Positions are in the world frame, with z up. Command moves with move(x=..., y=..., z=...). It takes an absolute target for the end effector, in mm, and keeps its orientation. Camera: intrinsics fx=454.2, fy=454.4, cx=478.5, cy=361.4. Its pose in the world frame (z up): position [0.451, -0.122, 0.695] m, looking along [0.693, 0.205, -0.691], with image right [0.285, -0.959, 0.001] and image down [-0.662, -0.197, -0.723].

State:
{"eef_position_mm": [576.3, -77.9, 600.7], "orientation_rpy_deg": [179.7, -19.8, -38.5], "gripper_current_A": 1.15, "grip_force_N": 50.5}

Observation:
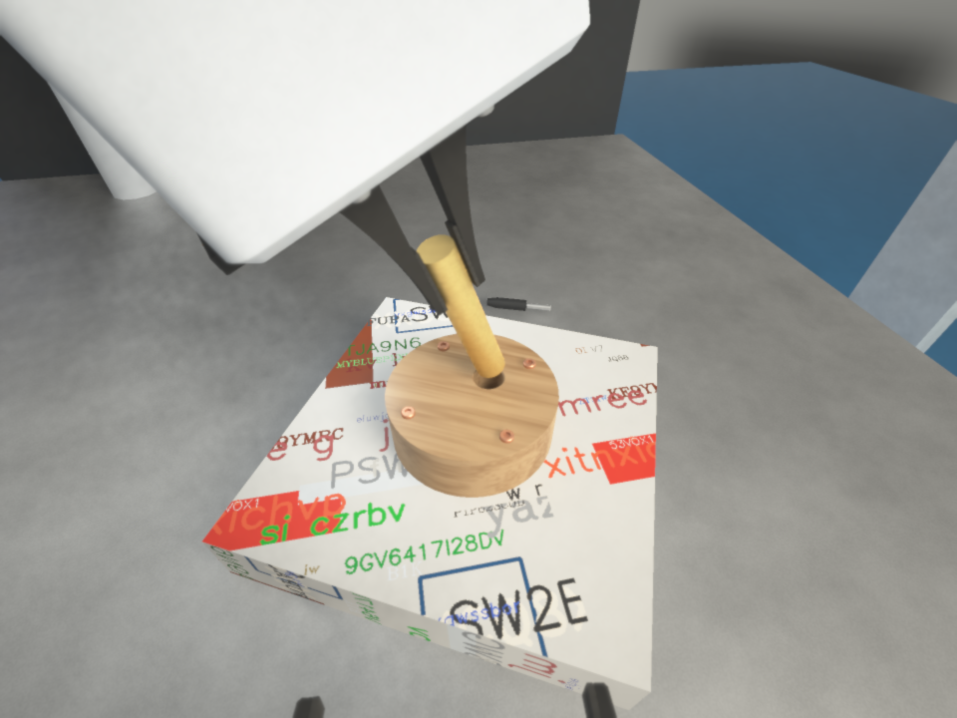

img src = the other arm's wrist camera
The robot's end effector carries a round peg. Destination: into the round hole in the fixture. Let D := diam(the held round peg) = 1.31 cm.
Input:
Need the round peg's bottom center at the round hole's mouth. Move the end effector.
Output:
move(x=575.6, y=-77.3, z=593.7)

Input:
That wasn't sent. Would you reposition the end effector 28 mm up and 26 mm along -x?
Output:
move(x=550.3, y=-77.9, z=628.7)
